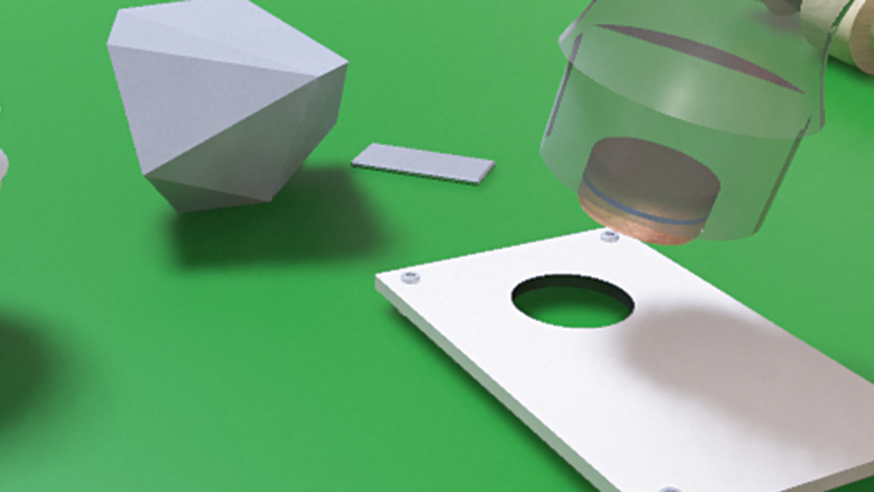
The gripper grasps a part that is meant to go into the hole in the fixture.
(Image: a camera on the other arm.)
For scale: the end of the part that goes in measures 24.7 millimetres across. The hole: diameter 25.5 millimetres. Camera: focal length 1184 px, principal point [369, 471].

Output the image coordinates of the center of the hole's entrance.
[572, 299]

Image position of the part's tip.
[637, 214]

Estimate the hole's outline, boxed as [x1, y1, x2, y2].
[510, 273, 634, 329]

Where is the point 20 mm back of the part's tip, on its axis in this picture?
[676, 114]

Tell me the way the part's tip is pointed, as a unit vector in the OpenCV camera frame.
[-0.22, 0.77, 0.60]

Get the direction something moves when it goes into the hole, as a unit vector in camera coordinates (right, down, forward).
[-0.01, 0.82, 0.57]

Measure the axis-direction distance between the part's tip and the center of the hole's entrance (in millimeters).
21

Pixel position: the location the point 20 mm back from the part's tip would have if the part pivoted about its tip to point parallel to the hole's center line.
[653, 110]

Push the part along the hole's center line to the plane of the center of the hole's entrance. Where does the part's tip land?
[622, 314]

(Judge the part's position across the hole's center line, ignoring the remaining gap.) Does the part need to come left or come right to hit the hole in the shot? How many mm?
Left, 10 mm

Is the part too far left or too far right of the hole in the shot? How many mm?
Right, 10 mm

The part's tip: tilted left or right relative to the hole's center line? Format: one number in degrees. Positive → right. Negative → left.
-12

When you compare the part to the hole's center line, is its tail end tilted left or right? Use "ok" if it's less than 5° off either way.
right

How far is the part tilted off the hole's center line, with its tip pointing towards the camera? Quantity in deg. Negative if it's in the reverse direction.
-1

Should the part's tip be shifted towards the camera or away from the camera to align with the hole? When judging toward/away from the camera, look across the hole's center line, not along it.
away

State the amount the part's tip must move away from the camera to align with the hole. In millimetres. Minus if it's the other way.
+4

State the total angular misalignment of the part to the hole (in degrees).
12
